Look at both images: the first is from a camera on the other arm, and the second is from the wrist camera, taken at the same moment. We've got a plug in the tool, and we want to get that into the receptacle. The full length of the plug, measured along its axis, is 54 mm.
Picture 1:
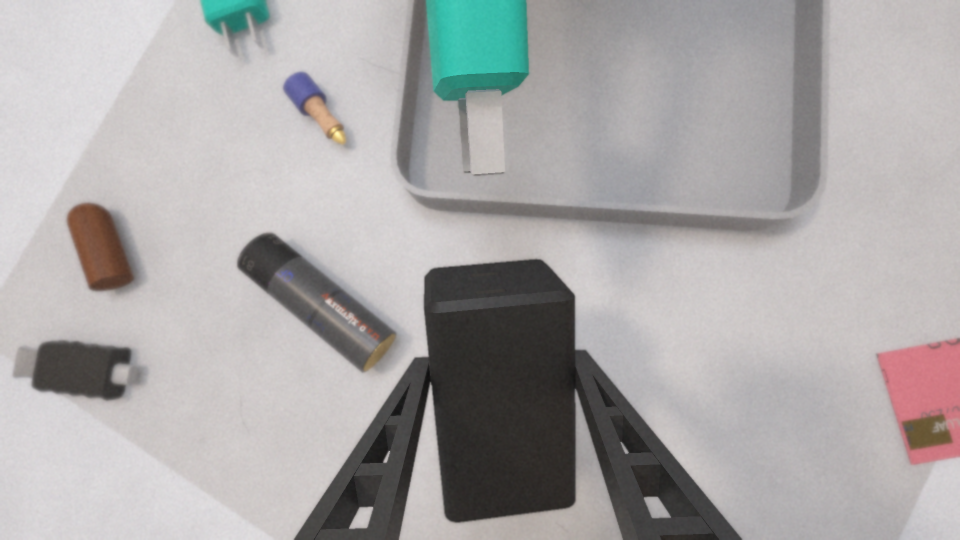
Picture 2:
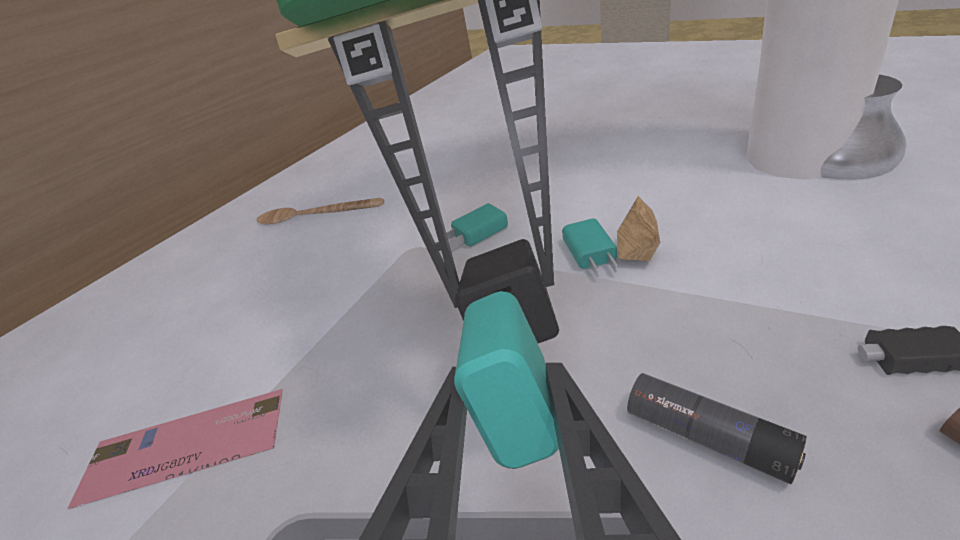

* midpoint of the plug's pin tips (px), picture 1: (482, 173)
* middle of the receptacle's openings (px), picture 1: (487, 282)
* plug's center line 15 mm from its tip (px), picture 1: (477, 94)
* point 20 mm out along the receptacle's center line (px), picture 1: (481, 193)
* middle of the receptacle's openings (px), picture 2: (508, 307)
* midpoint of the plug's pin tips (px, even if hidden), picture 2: (504, 317)
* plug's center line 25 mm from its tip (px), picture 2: (505, 353)
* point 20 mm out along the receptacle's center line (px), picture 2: (509, 327)
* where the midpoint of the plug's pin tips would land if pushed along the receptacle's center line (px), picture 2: (503, 293)
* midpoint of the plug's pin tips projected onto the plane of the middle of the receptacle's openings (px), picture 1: (489, 290)
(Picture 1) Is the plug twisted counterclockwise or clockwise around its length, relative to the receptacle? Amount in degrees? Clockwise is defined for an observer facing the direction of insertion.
3.3° counterclockwise
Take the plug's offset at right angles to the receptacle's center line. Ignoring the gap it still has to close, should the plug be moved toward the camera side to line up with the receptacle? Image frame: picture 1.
No
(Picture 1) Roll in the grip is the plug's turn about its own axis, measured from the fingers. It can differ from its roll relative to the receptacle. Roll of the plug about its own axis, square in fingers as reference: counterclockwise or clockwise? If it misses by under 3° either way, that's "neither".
counterclockwise
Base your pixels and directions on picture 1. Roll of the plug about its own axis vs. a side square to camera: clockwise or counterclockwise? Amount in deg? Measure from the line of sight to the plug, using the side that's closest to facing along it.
9.4° counterclockwise
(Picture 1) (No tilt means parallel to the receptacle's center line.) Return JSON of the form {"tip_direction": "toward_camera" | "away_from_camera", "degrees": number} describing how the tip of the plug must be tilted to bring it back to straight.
{"tip_direction": "away_from_camera", "degrees": 2.2}
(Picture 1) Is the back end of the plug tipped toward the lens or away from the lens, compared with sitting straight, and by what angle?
Away from the lens, 2.2°
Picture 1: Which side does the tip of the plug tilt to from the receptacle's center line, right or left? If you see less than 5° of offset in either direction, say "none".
none
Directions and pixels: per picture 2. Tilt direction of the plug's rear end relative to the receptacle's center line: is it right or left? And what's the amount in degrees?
0.7° right
